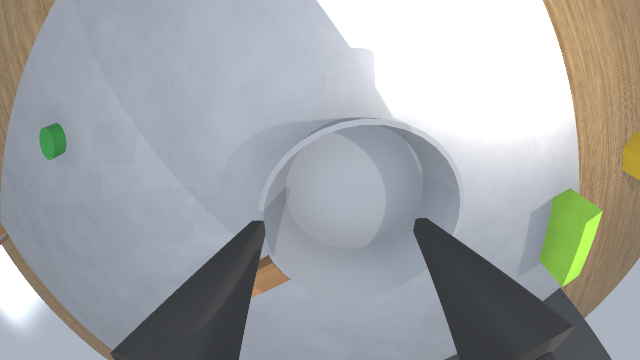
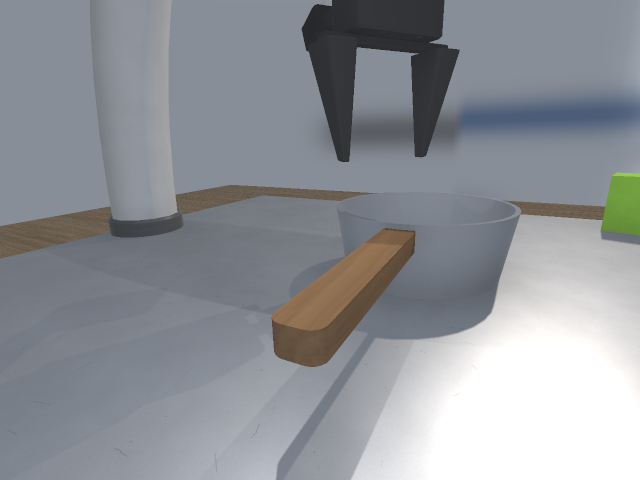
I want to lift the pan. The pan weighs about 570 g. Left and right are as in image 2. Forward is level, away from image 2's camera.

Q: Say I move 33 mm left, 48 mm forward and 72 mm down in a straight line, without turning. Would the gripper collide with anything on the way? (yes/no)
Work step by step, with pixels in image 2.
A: Path of the gripper's tip: [384, 159] to [342, 227]
Height above the table: 94 mm to 22 mm
After 55 mm, a finger hits the pan at [391, 178].
Answer: yes
